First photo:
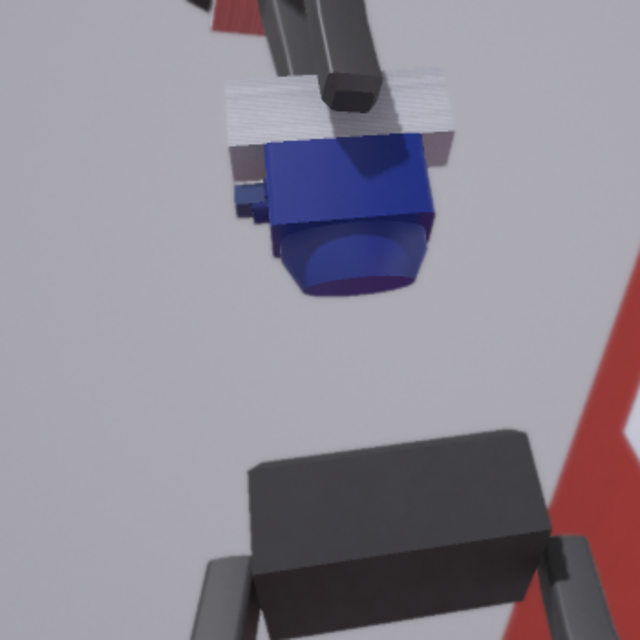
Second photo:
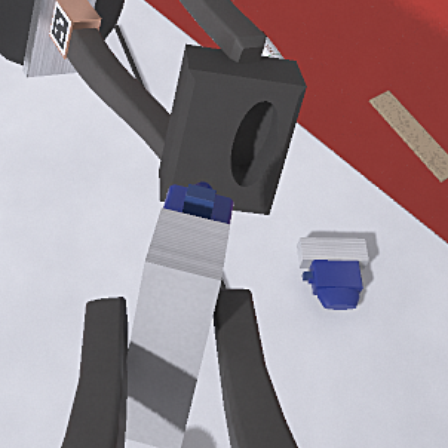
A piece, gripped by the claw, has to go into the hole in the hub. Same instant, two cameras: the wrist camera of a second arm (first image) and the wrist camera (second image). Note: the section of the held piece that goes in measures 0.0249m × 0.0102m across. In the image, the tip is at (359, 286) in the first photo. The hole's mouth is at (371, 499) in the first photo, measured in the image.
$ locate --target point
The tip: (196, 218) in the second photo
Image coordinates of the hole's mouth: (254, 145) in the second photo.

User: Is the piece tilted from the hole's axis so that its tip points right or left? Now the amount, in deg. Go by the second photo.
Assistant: Right, 11°
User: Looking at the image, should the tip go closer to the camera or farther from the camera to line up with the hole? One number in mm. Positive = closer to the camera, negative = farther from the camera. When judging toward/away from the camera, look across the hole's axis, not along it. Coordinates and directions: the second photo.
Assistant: -4.0
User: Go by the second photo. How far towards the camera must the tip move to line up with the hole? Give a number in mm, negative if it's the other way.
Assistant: -4.0
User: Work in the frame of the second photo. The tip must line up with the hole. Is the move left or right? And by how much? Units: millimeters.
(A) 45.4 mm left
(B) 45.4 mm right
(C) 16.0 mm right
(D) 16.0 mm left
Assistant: C
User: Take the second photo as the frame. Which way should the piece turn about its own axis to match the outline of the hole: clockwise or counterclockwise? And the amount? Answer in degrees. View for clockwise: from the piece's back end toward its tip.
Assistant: Clockwise, 1°
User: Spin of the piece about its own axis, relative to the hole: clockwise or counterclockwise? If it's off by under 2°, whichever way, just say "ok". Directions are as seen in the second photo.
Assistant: ok
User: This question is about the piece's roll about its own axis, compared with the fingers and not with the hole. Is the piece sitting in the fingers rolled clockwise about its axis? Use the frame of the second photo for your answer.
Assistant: Yes
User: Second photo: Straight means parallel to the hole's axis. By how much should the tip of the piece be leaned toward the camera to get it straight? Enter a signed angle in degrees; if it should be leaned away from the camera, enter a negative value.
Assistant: 4°
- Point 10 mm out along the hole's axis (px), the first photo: (363, 440)
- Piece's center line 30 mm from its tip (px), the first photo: (340, 134)
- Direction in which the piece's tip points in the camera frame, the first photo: [0.15, 0.87, -0.47]
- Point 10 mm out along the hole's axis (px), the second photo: (260, 168)
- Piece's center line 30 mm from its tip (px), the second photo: (172, 321)
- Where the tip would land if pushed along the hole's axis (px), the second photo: (189, 142)
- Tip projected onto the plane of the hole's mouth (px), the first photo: (384, 451)
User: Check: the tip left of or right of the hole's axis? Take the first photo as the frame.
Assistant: Right
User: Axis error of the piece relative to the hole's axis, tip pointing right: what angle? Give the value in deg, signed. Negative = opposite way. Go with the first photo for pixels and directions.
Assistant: -1
